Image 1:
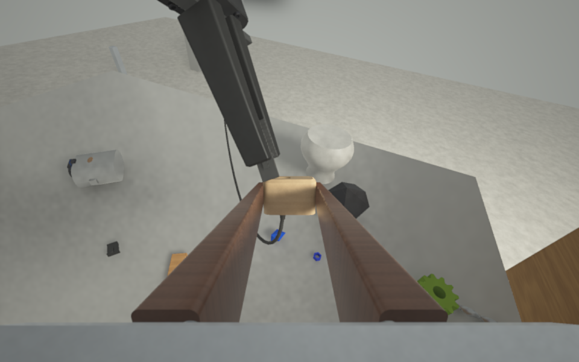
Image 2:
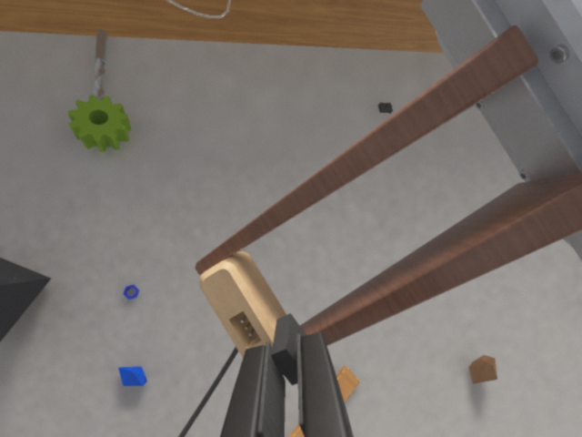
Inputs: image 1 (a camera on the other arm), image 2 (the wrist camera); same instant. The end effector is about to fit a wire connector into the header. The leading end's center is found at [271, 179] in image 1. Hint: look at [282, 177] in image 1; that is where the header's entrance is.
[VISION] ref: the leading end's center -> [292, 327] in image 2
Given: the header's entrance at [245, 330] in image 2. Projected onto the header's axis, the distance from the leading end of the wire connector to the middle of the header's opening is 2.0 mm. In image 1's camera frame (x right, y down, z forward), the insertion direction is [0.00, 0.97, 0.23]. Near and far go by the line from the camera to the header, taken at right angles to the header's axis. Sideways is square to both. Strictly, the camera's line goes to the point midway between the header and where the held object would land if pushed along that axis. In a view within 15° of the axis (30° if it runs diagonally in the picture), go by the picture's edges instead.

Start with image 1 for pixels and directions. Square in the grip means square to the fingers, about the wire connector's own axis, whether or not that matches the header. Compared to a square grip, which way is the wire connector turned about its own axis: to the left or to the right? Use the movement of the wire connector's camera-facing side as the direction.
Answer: right

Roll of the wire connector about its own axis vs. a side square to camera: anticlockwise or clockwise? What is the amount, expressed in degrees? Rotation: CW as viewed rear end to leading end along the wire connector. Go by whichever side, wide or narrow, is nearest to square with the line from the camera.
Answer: Can't tell exactly from this view: somewhere between 26.0 degrees clockwise and 1.0 degrees anticlockwise. I'd look again from closer, or from another side.

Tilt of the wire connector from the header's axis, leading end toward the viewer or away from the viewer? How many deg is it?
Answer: toward, 10.5 degrees

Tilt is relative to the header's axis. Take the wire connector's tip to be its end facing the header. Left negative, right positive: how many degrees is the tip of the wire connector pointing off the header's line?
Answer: 17.3°

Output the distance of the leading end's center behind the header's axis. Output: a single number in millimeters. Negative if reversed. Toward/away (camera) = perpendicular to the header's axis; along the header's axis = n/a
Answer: -13.9

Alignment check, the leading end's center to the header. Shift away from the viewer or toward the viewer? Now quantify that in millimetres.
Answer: away, 13.9 mm

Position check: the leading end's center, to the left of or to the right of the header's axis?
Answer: left

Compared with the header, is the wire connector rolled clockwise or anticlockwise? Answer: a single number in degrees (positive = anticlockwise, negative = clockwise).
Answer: -2.2
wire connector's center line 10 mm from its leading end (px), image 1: [266, 164]
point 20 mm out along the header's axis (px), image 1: [282, 148]
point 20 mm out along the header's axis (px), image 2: [226, 359]
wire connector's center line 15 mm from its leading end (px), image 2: [289, 366]
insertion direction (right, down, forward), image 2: [0.10, -0.05, 0.99]
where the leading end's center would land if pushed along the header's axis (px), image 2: [293, 325]
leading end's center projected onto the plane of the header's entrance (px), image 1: [271, 182]

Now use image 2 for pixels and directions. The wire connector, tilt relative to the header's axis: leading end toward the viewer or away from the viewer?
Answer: toward

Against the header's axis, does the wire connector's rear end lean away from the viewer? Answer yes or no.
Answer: yes
